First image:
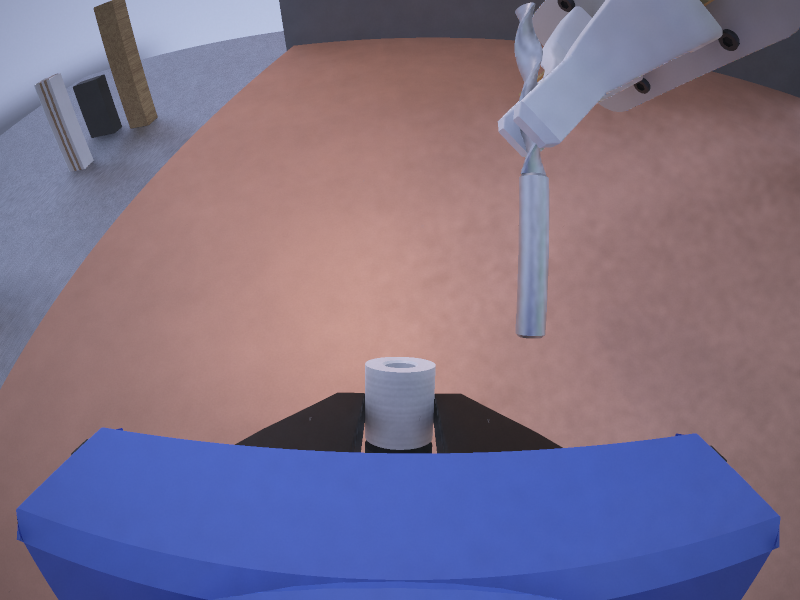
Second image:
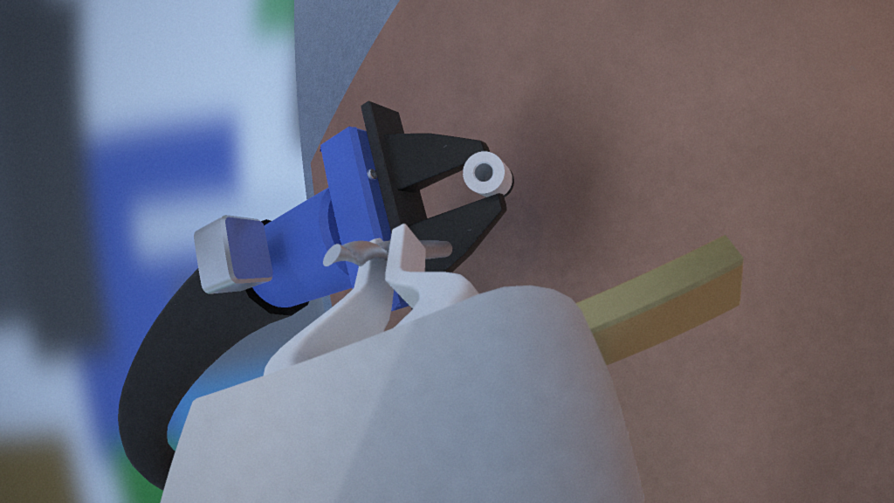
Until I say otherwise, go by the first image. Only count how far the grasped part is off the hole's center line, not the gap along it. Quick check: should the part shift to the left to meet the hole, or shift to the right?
It should shift to the left.

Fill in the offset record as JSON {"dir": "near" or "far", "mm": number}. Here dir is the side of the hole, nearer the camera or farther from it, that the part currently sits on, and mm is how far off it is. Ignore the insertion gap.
{"dir": "near", "mm": 15.9}

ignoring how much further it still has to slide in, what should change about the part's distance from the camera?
make it farther
